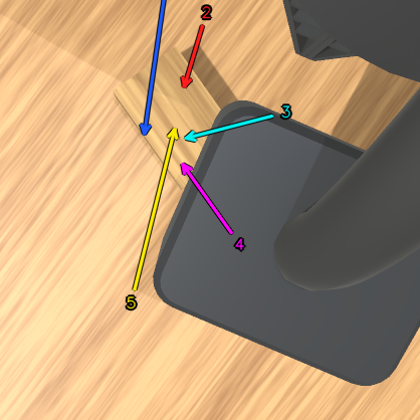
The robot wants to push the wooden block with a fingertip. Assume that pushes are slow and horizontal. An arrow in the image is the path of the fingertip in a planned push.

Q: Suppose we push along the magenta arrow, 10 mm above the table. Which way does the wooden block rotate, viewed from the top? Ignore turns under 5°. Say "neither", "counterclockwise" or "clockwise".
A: clockwise
